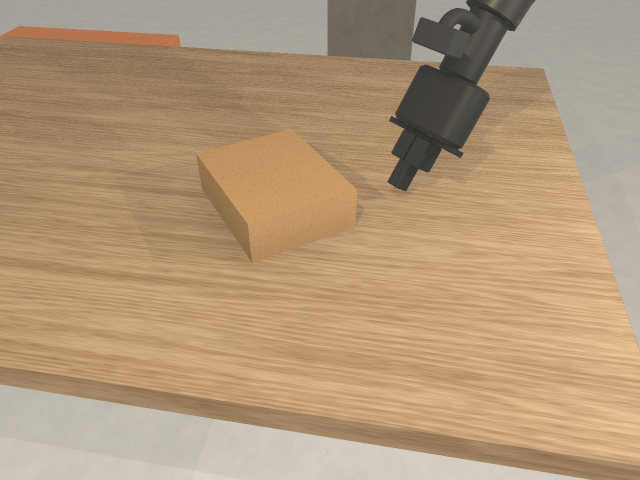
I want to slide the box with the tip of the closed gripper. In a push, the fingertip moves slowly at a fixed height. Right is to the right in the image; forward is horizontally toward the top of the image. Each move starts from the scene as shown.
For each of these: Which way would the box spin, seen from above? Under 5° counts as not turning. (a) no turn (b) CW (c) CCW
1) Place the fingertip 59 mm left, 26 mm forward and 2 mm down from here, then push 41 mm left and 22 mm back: a
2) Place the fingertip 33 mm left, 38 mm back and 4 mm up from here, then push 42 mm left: b
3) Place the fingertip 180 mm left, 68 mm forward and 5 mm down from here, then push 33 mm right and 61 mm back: a
